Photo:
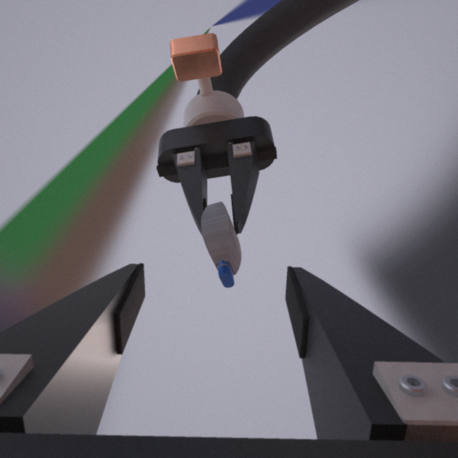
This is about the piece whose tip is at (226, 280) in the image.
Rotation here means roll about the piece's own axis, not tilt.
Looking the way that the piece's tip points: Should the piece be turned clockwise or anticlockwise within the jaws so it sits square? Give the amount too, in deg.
Anticlockwise, 7°
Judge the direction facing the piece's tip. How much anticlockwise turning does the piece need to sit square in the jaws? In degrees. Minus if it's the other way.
-7
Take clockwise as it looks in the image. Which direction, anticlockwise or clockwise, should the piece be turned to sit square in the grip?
Clockwise
